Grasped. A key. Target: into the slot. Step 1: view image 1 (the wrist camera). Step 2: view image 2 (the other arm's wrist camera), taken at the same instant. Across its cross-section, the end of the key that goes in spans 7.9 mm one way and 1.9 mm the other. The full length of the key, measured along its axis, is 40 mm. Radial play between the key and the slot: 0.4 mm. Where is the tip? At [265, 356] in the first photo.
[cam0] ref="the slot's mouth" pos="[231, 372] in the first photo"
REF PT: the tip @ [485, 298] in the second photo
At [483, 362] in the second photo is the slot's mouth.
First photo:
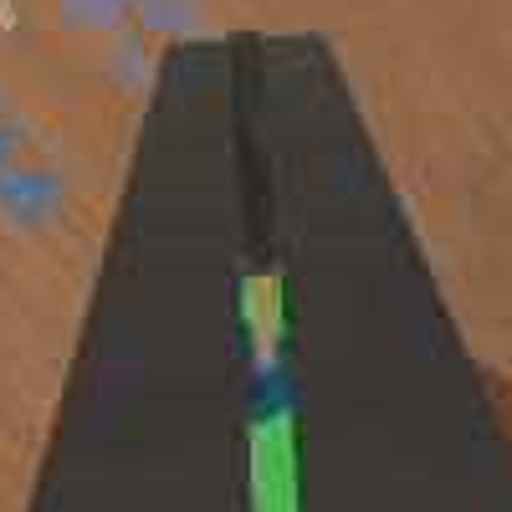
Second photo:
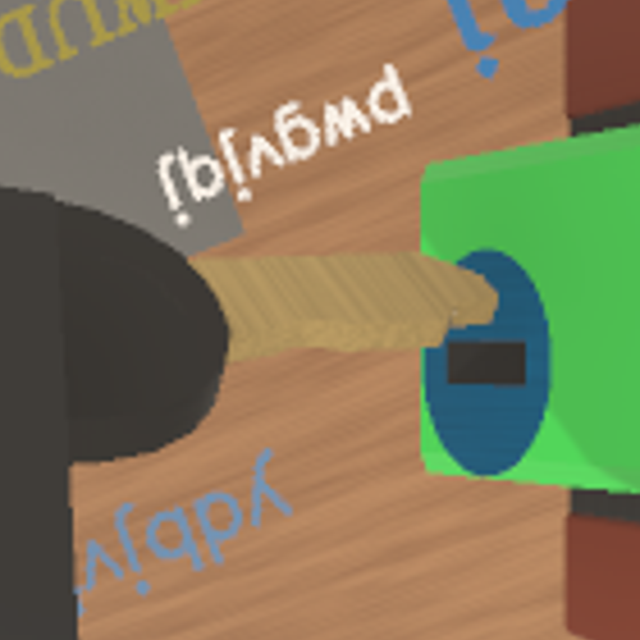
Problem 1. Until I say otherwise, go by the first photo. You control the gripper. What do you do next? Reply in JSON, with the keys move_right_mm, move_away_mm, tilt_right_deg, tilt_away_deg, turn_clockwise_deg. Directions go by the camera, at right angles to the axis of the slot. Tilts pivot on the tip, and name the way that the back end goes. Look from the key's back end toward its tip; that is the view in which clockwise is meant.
{"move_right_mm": -3.4, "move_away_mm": -2.0, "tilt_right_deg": 3, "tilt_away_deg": 1, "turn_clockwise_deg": -36}
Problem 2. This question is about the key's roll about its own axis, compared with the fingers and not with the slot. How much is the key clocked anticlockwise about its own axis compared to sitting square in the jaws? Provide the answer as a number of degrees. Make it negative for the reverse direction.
0
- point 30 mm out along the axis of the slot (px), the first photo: [232, 158]
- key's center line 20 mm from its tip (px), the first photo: [256, 221]
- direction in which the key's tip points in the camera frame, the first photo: [0.10, 0.70, 0.71]
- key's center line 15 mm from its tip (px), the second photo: [263, 309]
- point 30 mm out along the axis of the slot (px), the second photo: [17, 362]
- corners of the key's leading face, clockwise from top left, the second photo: [481, 274], [499, 296], [490, 323], [472, 301]
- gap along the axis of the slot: 0.2 mm
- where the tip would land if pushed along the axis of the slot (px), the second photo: [489, 298]
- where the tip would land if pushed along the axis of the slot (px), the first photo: [265, 357]
